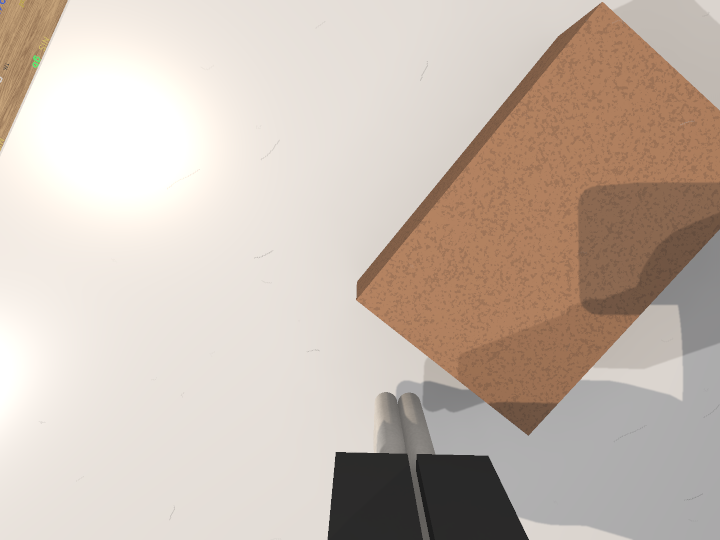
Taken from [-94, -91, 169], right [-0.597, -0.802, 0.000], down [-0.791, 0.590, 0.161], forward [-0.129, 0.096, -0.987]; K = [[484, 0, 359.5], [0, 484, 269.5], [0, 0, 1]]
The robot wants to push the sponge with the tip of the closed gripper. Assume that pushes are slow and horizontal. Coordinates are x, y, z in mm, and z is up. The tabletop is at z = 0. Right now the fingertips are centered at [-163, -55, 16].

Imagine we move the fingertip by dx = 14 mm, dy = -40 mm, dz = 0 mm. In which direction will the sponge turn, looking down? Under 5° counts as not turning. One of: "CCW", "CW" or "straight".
straight
